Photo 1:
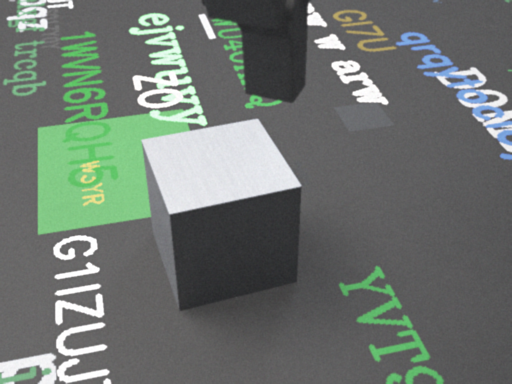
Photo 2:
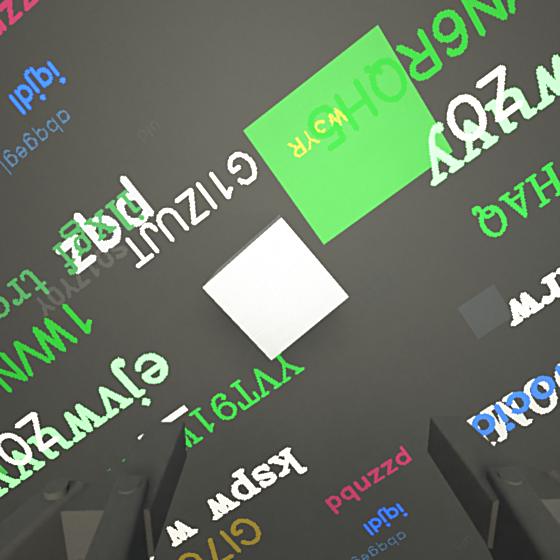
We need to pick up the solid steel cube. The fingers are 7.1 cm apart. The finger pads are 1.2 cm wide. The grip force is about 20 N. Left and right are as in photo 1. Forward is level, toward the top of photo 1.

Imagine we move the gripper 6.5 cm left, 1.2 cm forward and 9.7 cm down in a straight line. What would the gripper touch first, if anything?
The table
